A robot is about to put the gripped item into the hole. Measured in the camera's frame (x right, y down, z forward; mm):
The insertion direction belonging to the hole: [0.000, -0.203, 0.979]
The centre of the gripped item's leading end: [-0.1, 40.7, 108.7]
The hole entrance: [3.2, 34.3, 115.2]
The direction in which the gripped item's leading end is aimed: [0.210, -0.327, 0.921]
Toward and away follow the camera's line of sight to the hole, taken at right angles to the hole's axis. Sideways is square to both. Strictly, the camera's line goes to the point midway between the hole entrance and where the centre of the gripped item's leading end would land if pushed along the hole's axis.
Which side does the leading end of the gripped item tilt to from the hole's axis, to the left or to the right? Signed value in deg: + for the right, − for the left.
12
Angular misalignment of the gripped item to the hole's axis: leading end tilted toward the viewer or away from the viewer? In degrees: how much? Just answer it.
Toward, 7 degrees
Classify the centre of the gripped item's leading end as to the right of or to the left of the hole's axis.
Left
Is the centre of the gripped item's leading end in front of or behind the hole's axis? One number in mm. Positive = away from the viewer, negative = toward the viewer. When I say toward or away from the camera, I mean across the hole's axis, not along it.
4.9
